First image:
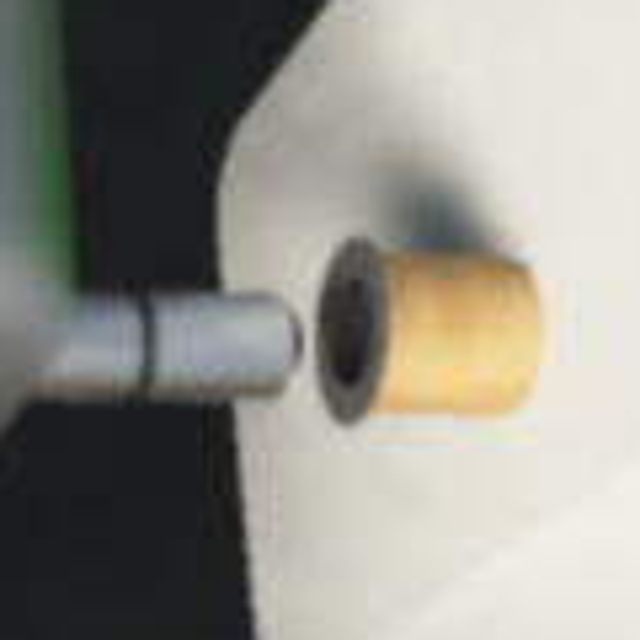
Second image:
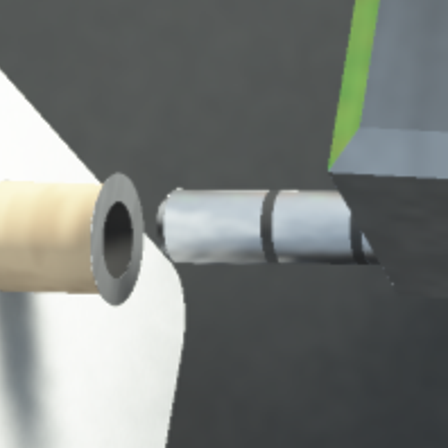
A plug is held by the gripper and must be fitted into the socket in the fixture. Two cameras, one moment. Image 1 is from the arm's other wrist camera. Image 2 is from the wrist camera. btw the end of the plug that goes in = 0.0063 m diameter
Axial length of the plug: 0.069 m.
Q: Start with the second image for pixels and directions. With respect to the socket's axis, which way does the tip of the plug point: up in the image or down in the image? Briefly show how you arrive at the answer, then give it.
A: Tip at (166, 226)
10 mm back along its center line: (283, 227)
If it were straight, that would be at (282, 230)
The difference has a component of 3.2 px up in the image
At about 11.55 px/mm, that's 3.2 / 11.55 = 0.3 mm
Its tail end leans asin(0.3 / 10) = 2° that way, so its tip points down in the image
=> Down
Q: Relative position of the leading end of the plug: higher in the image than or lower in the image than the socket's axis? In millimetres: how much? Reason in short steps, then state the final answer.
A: Tip at (166, 226), socket at (117, 239)
Gap along the axis ≈ 4.0 mm
Pushed straight in, it lands at (119, 224)
Its miss has a component of 15.7 px up in the image
Scale that way ≈ 11.59 px/mm
Offset = 15.7 / 11.59 = 1.4 mm
=> 1.4 mm higher
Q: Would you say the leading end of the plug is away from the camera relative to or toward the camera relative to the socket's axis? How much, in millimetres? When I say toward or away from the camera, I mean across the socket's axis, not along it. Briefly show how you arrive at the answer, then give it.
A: The second image: tip at (166, 226), socket at (117, 239)
The first image: tip at (289, 347), socket at (351, 331)
Let g be the gap along the axis, d the offset away from the second image's camera, and s the offset downward in the second image
s ≈ -1.4 mm
In the second image it looks 3.8 mm out along the axis: 0.93 g + 0.37 d = 3.8
In the first image it looks 1.1 mm across the axis (down is positive): 0.72 d - 0.7 s = 1.1
Solving: g = 4.0 mm, d = 0.2 mm
=> 0.2 mm away
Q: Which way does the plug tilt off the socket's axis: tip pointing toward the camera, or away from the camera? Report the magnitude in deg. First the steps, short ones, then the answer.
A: If it were straight, the plug would be seen about 70° from end-on
It's seen about 70° from end-on
Its tail end leans 70 - 70 = 0°
=> 0°
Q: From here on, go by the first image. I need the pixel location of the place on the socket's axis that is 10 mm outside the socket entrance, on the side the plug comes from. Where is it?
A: (186, 325)
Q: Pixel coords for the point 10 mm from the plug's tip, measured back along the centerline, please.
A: (124, 346)
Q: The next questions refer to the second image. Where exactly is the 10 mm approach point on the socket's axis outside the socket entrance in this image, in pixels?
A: (234, 244)
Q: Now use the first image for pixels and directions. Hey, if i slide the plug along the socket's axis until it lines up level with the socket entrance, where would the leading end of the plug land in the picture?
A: (355, 350)
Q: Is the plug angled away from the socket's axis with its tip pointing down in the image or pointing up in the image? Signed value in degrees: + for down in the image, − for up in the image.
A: -2
